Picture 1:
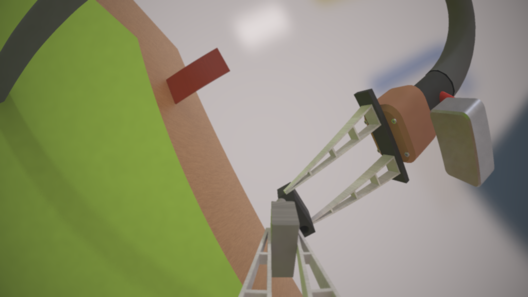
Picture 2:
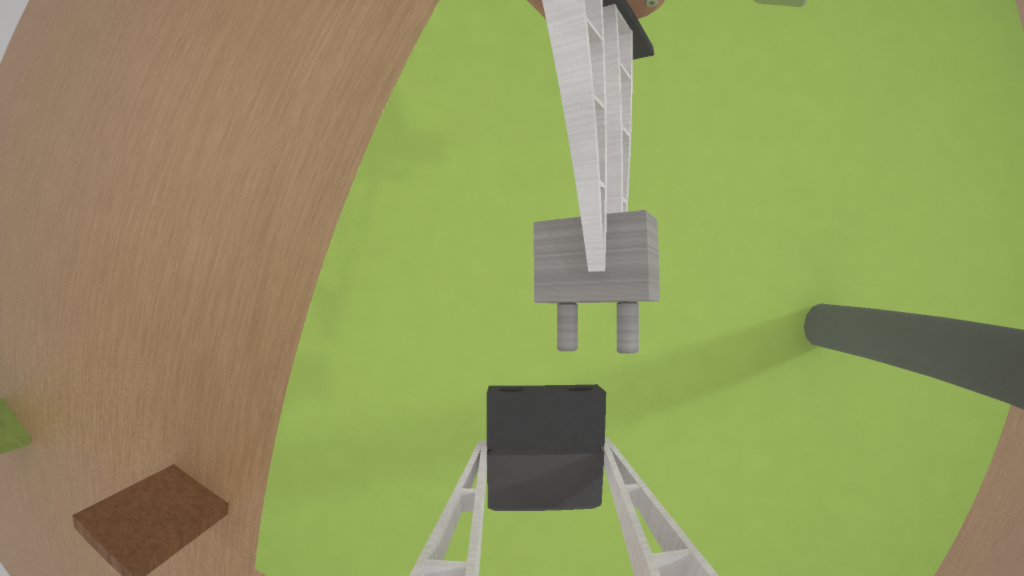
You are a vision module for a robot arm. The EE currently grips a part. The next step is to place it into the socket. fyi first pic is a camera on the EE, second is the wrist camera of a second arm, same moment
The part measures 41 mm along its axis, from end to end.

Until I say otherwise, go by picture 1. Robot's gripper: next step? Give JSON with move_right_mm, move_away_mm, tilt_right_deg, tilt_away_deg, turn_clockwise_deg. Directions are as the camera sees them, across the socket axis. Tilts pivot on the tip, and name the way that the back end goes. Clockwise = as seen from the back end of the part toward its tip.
{"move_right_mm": 11.6, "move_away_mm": 12.8, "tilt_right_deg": 0, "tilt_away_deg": 0, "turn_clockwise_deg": -33}
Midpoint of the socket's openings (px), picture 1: x=297, y=220
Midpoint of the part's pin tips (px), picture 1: x=280, y=215
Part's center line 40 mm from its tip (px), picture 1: x=283, y=252
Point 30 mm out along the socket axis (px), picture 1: x=303, y=245
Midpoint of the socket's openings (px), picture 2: x=545, y=389
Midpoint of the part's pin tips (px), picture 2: x=596, y=351
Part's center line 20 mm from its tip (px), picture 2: x=596, y=286
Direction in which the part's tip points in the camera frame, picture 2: [0.00, 1.00, -0.06]
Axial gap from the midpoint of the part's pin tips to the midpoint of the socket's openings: 10.1 mm
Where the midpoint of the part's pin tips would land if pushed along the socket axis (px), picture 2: x=596, y=384
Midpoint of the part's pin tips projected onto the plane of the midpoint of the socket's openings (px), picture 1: x=279, y=208
